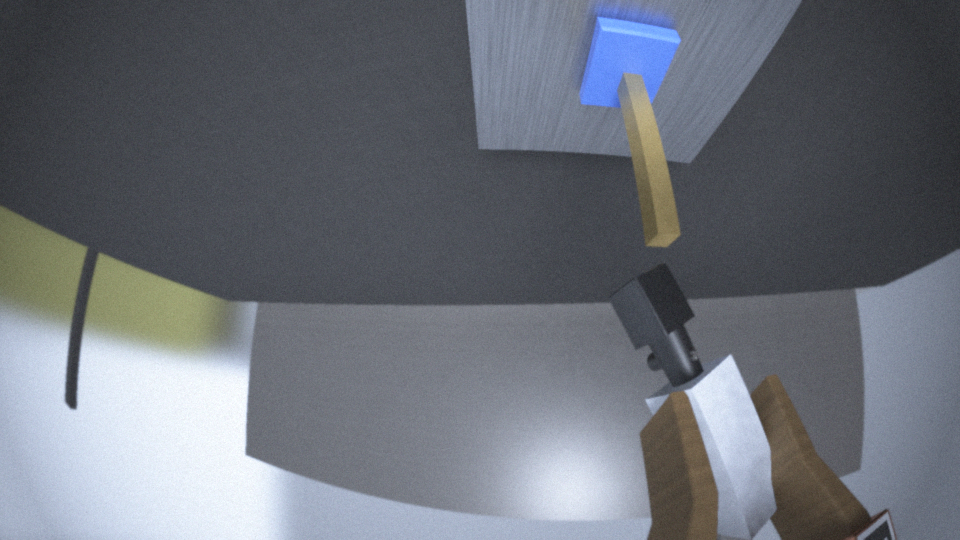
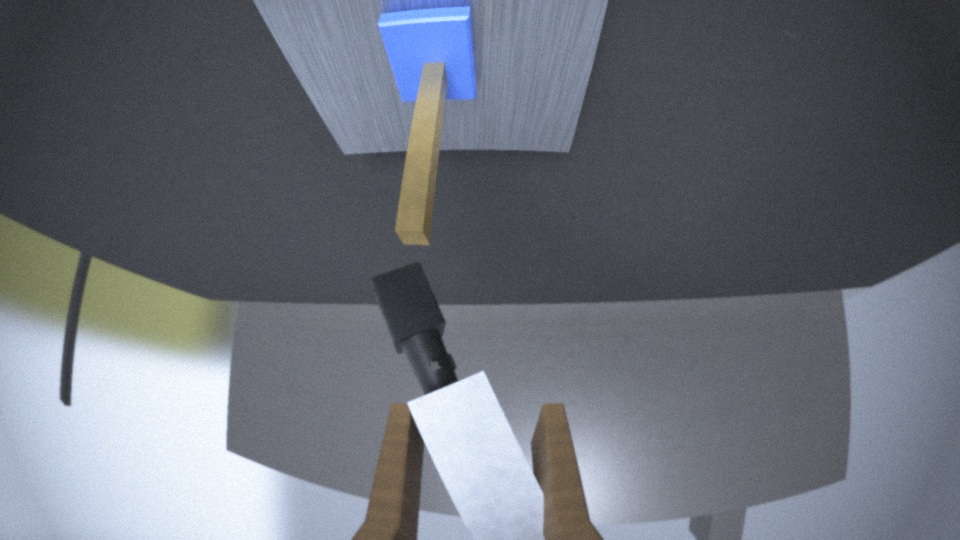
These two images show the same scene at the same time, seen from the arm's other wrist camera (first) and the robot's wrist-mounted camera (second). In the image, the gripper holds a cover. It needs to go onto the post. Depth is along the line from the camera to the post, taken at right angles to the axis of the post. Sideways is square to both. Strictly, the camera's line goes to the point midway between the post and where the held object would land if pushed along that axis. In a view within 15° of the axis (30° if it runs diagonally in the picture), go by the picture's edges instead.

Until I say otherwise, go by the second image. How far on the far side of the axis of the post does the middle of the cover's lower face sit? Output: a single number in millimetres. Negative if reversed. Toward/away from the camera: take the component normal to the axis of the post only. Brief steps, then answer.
The second image: leading end at (396, 280), post at (412, 238)
The first image: leading end at (635, 280), post at (662, 240)
Let g be the gap along the axis, d the offset away from the second image's camera, and s the offset to the right in the second image
s ≈ -2.7 mm
In the second image it looks 10.7 mm out along the axis: 0.93 g + 0.36 d + 0.01 s = 10.7
In the first image it looks -8.2 mm across the axis (right is positive): -0.68 d + 0.73 s = -8.2
Solving: g = 8.0 mm, d = 9.2 mm
So: 9.2
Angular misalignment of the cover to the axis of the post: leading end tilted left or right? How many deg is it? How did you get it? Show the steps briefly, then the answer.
Leading end at (396, 280)
50 mm back along its center line: (483, 478)
If it were straight, that would be at (383, 488)
The difference has a component of 96.1 px right
At about 4.47 px/mm, that's 96.1 / 4.47 = 21.5 mm
Its tail end leans asin(21.5 / 50) = 25° that way, so its leading end points left
So: 25 degrees left
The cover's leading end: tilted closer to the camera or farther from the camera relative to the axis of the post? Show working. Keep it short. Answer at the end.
If it were straight, the cover would be seen about 76° from end-on
It's seen about 67° from end-on
Its tail end leans 76 - 67 = 9° closer to the camera, so its leading end points farther from the camera
So: farther
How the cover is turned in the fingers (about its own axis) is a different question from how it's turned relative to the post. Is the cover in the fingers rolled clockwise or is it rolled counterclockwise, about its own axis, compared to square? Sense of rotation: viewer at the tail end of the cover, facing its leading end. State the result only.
clockwise
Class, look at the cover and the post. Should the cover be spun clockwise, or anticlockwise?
anticlockwise
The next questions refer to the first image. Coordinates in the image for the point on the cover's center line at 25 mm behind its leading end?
(681, 366)
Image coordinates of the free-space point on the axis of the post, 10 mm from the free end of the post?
(667, 280)
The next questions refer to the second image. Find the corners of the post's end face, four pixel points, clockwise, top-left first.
(395, 230), (422, 230), (429, 244), (404, 244)
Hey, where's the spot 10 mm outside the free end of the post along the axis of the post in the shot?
(408, 280)
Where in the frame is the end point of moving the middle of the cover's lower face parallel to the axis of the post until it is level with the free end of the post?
(400, 250)
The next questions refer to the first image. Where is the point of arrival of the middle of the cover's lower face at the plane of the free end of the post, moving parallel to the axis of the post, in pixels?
(633, 250)
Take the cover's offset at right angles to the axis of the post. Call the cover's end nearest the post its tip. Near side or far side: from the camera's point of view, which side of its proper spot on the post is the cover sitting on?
Far side
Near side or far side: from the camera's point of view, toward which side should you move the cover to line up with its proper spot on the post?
Near side
